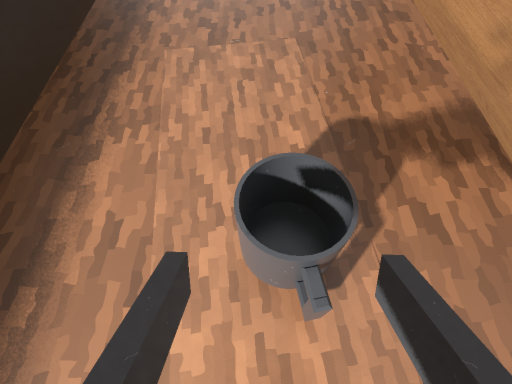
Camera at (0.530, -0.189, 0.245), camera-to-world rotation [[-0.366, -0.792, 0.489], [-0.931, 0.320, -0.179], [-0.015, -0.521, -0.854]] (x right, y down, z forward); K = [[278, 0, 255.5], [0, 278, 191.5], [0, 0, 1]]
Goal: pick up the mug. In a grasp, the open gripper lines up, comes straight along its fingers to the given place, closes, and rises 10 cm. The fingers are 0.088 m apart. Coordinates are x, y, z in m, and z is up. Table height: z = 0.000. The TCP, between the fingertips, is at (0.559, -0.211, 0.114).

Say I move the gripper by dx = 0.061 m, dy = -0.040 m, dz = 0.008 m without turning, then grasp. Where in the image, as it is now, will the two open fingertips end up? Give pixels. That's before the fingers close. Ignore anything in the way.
(228, 145) and (381, 145)

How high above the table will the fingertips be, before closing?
0.122 m

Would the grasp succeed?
No.

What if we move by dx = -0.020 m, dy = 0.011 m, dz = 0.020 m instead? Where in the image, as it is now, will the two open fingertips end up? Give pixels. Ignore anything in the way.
(160, 320) and (404, 325)

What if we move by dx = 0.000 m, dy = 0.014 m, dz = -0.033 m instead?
(178, 297) and (335, 300)

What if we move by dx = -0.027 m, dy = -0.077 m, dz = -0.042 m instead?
(340, 285) and (489, 287)
